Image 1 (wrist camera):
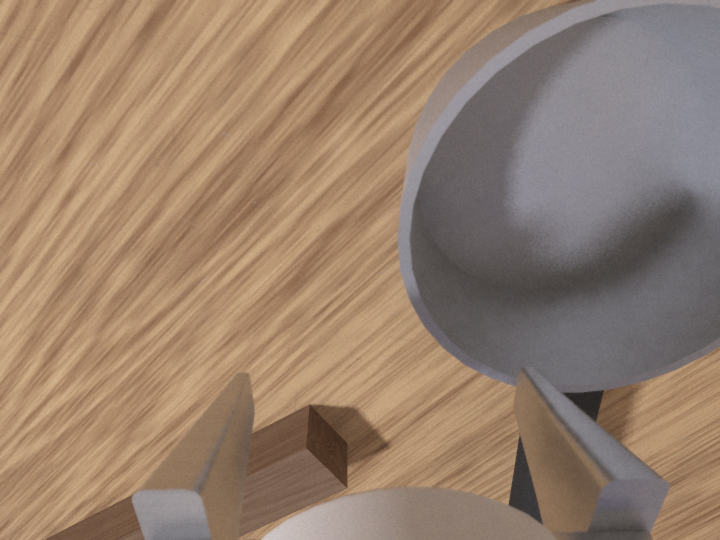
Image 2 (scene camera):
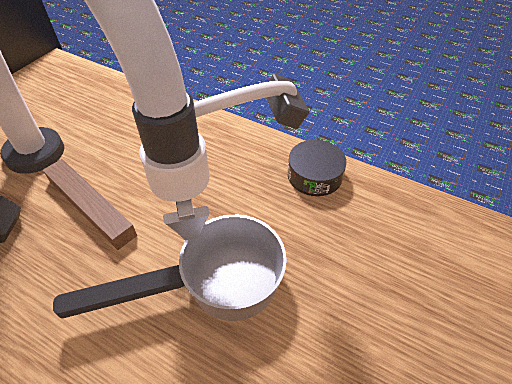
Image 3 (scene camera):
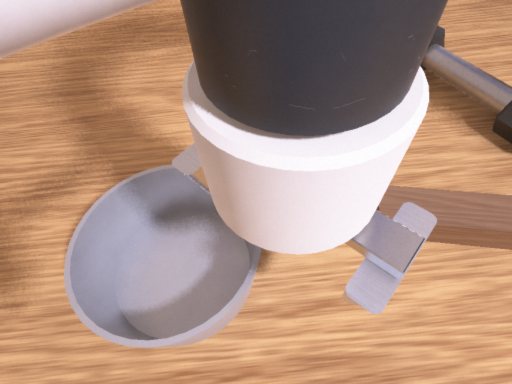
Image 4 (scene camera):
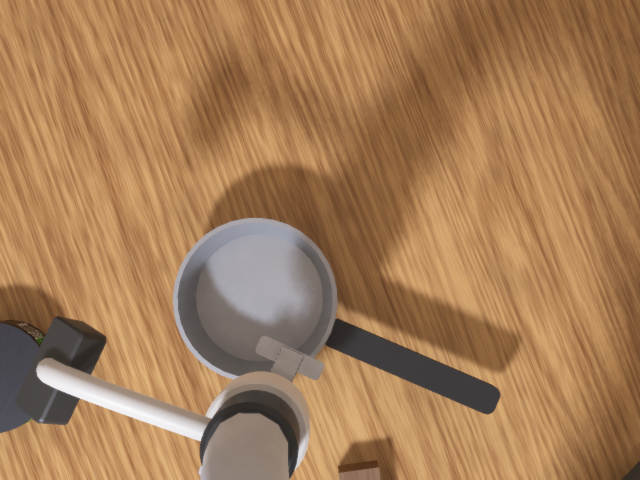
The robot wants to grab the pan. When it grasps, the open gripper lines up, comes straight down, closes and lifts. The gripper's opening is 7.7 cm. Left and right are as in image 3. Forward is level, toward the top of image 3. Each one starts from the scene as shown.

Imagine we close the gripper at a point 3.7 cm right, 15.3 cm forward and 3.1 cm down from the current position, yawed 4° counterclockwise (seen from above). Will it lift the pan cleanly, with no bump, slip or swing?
No

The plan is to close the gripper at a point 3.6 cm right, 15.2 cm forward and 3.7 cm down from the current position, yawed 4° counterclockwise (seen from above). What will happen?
It swings in the fingers, since they grip too far from its center of mass.

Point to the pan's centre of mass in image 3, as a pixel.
(188, 246)
